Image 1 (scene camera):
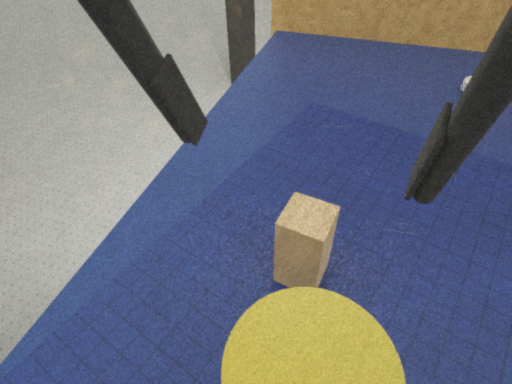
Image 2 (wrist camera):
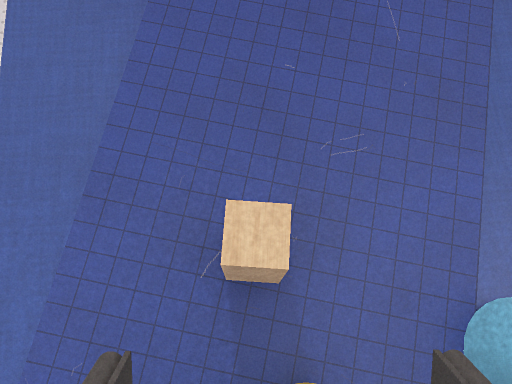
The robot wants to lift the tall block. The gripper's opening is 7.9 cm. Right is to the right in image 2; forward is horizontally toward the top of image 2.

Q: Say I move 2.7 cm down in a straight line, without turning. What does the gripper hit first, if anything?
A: Nothing
